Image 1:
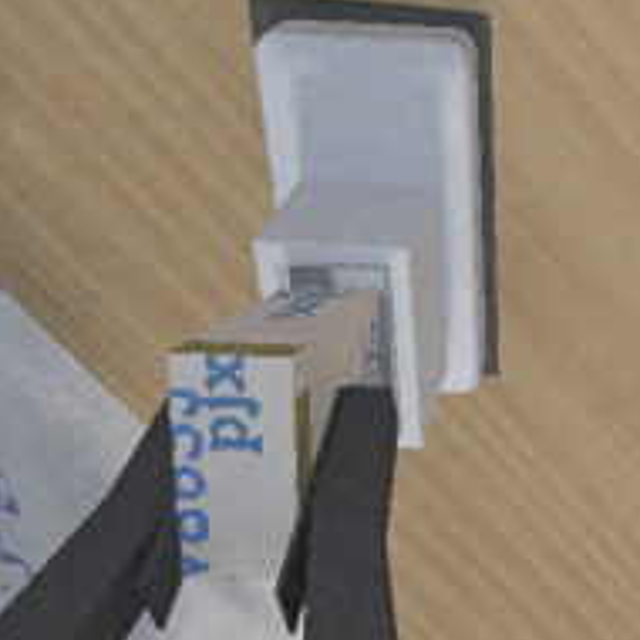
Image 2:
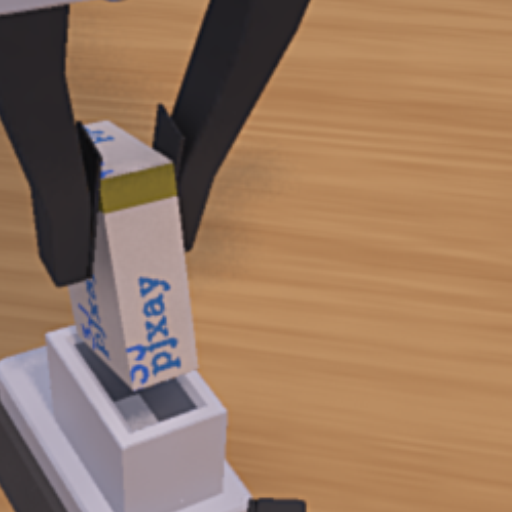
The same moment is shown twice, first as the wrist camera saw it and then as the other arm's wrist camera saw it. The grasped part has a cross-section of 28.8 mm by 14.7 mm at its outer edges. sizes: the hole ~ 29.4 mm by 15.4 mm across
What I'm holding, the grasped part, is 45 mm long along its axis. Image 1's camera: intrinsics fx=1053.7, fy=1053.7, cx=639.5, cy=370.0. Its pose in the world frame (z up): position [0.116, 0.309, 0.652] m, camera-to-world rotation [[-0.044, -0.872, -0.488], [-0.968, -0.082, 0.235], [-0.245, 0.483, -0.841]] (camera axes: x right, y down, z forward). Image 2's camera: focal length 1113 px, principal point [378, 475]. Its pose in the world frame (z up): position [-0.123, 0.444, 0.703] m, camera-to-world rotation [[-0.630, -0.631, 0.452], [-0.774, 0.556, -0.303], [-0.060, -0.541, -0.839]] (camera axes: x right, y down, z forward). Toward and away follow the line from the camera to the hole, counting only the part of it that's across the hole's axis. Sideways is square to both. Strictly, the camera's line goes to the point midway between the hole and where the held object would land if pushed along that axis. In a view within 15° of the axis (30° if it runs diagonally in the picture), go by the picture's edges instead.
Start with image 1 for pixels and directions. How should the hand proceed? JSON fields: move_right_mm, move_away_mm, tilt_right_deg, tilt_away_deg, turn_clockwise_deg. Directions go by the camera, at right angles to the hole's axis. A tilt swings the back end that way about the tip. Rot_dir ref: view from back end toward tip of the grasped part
{"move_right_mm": -0.5, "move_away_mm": -0.9, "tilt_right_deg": 7, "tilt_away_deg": 14, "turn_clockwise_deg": 0}
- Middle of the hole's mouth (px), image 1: [341, 351]
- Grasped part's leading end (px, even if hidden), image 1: [333, 375]
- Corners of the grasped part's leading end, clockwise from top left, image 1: [286, 289], [374, 293], [377, 458], [293, 455]
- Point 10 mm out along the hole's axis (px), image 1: [326, 382]
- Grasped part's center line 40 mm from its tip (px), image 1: [248, 457]
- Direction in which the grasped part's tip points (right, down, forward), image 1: [-0.02, -0.25, 0.97]
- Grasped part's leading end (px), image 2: [136, 353]
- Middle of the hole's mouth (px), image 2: [134, 371]
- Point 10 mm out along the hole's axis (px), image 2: [133, 337]
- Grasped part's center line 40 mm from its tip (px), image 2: [107, 172]
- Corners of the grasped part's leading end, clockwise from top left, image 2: [80, 336], [138, 319], [195, 370], [134, 390]
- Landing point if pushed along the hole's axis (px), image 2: [137, 373]
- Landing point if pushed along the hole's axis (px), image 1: [342, 356]

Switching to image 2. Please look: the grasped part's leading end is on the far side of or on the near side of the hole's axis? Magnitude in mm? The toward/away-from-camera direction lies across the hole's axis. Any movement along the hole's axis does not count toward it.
Near side, 0.9 mm

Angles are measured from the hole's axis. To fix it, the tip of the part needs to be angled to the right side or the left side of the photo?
It needs to be angled to the left side.
